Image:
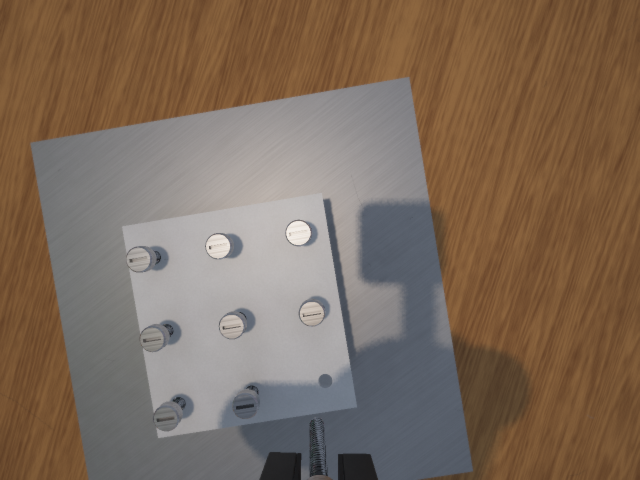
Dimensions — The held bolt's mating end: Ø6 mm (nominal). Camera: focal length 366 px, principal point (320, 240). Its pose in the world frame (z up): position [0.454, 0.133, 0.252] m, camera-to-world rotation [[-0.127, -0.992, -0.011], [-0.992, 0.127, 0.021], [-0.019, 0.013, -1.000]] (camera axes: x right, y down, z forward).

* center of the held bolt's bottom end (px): (316, 423)
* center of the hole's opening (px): (325, 380)
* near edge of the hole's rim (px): (325, 373)
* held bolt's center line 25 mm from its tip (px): (318, 473)
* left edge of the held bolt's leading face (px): (309, 423)
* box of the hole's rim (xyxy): [318, 373, 332, 387]
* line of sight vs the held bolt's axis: 35°
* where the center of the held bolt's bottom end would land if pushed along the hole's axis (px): (318, 394)
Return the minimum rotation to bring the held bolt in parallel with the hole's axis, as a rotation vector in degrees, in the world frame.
[-2, 8, 0]
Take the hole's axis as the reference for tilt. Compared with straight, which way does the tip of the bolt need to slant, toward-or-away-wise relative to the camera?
Away from the camera
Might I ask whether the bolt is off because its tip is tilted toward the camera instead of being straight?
Yes
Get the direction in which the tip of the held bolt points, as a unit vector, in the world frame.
[0.14, 0.03, -0.99]
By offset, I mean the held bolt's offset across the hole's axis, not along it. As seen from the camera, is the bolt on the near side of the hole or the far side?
far
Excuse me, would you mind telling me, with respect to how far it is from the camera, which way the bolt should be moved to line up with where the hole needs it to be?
Nearer the camera
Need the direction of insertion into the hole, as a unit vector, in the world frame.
[0.00, 0.00, -1.00]
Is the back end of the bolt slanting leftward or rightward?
It slants rightward.
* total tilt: 8°
